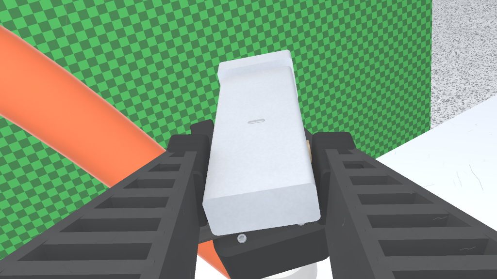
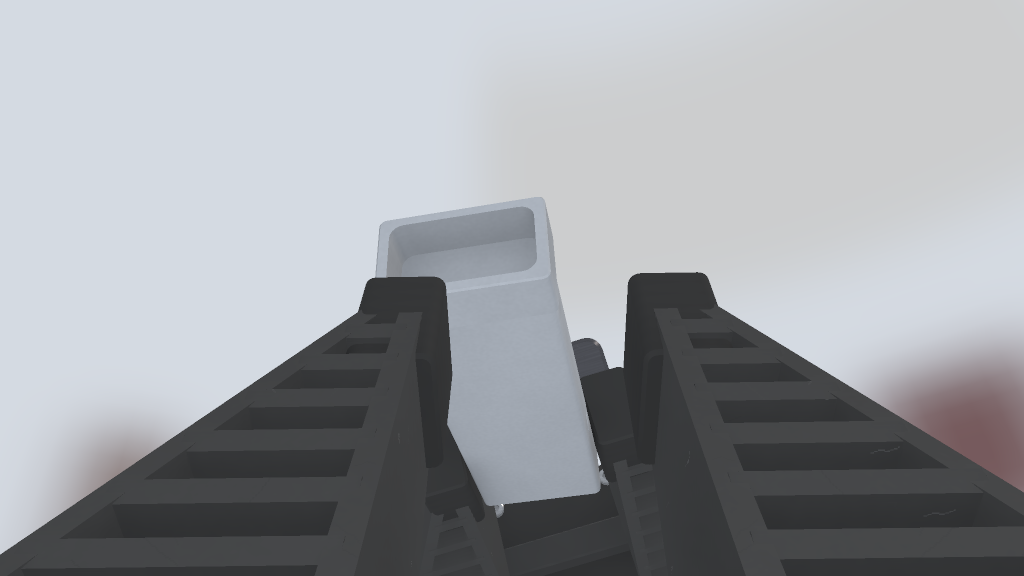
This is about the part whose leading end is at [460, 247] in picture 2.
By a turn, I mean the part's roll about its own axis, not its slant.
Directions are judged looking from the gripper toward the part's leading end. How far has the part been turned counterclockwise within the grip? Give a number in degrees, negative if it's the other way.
10

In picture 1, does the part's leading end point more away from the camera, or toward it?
Away
